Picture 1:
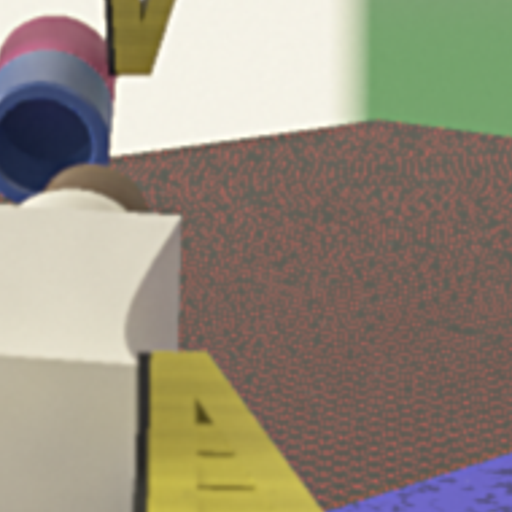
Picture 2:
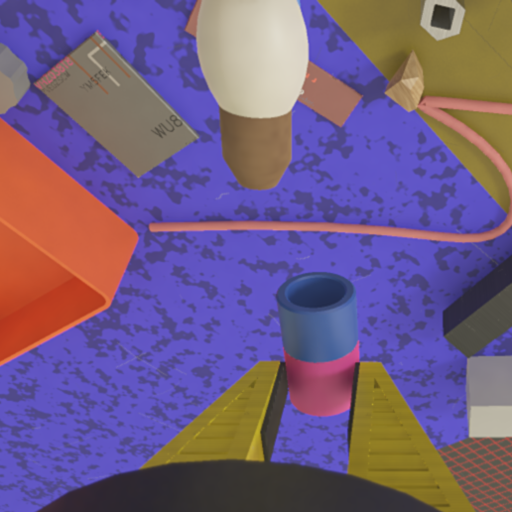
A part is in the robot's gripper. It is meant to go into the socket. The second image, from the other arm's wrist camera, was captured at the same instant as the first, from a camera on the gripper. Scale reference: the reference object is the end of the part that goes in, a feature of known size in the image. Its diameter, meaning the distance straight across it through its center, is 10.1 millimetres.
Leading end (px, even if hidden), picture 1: (101, 202)
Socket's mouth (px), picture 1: (42, 147)
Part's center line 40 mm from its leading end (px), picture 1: (18, 394)
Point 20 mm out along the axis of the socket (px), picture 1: (28, 224)
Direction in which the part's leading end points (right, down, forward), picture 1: [0.10, -0.42, 0.90]
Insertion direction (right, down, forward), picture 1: [-0.01, -0.46, 0.89]
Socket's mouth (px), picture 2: (316, 290)
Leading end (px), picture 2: (258, 180)
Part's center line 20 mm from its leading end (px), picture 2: (253, 41)
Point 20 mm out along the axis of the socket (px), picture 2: (306, 183)
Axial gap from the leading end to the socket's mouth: 21 mm
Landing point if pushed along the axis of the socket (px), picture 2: (274, 298)
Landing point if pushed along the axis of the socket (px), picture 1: (108, 122)
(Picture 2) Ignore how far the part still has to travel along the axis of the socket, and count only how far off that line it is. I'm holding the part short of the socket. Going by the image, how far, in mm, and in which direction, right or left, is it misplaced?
7 mm, left
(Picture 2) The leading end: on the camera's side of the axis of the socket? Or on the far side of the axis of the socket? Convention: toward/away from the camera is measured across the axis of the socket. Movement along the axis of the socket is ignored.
Camera's side
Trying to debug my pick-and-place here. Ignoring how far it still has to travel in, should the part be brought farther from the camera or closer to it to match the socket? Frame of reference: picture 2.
Farther
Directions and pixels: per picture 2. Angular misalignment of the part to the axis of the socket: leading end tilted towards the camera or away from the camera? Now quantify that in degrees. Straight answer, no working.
Away, 4°
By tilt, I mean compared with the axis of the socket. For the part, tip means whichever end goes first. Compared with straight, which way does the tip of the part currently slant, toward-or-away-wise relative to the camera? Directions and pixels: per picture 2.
Away from the camera
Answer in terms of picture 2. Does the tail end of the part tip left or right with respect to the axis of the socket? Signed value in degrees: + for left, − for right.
-6
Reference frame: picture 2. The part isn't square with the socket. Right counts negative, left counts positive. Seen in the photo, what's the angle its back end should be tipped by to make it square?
6°
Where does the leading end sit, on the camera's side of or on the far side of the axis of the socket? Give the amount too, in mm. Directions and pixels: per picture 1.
Camera's side, 4 mm
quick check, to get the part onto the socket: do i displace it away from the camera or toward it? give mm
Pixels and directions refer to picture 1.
away from the camera, 4 mm
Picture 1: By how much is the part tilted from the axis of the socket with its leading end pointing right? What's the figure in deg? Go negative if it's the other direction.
7
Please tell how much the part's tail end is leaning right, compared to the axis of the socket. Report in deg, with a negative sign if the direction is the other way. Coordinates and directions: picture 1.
-7
